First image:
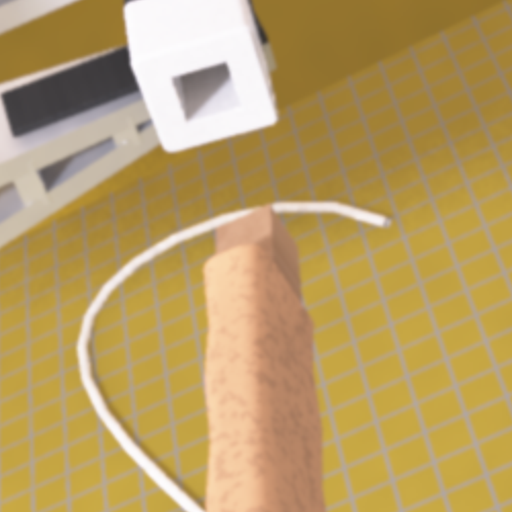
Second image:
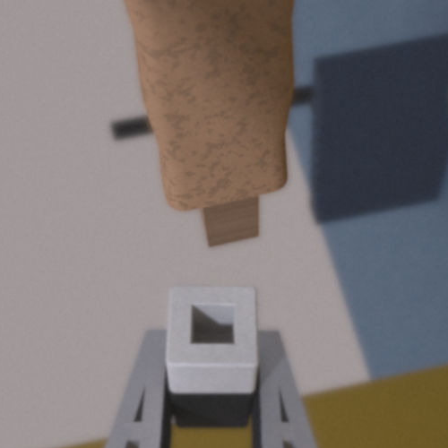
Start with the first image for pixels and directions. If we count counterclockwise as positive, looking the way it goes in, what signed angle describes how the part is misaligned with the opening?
13°

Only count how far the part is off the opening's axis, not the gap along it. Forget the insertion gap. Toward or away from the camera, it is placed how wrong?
Too far away from the camera

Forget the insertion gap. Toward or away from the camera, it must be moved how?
Toward the camera

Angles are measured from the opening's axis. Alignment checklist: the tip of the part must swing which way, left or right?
left

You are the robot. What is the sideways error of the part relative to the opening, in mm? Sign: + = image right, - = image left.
+2.5 mm

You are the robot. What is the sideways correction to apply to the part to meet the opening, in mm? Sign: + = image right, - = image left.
-2.5 mm

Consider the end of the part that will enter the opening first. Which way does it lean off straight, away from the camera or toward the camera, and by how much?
Away from the camera, 3°
